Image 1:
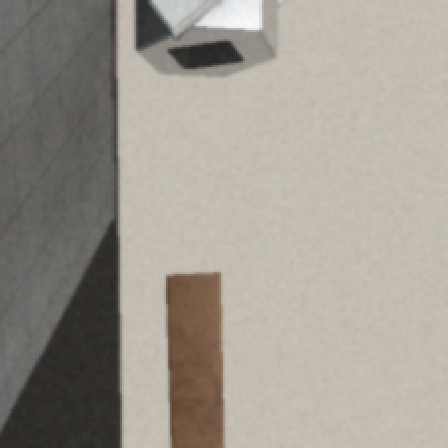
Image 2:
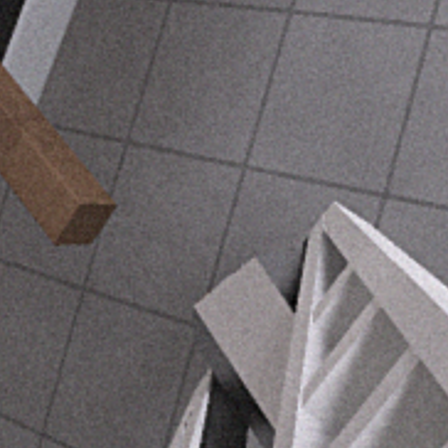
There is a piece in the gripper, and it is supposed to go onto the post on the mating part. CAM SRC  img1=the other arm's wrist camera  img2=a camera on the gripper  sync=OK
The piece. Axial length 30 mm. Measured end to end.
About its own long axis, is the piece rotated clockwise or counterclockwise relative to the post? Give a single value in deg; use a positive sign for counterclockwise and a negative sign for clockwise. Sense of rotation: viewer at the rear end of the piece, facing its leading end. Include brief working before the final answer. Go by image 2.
Across its leading end, its midline runs from [194, 334] to [304, 247]
Matched to the post, that would run from [206, 335] to [294, 244]
So it's rolled about 18° clockwise
Answer: -18
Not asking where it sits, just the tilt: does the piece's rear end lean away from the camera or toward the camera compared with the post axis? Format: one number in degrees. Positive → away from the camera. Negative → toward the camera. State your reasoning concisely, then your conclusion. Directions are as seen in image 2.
If it were straight, the piece would be seen about 67° from end-on
It's seen about 68° from end-on
Its rear end leans 68 - 67 = 1° away from the camera, so its leading end points toward the camera
Answer: 1
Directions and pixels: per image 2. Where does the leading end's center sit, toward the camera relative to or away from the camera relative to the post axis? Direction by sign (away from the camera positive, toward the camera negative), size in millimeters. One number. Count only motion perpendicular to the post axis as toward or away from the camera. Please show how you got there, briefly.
Image 2: leading end at [248, 291], post at [86, 224]
Image 1: leading end at [206, 55], post at [192, 274]
Let g be the gap along the axis, d the offset away from image 2's camera, and s the offset to the right in image 2
s ≈ 8.6 mm
In image 2 it looks 15.3 mm out along the axis: 0.86 g + 0.5 d - 0.02 s = 15.3
In image 1 it looks 2.0 mm across the axis (right is positive): -0.88 d - 0.48 s = 2.0
Solving: g = 22.0 mm, d = -7.0 mm
Answer: -7.0
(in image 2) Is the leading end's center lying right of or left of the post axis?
Right
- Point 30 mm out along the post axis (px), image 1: [185, 5]
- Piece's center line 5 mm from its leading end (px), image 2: [275, 330]
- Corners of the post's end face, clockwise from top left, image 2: [80, 203], [118, 204], [91, 245], [52, 245]
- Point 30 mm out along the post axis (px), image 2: [249, 421]
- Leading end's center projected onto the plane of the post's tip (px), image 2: [124, 149]
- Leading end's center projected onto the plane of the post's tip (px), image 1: [211, 269]
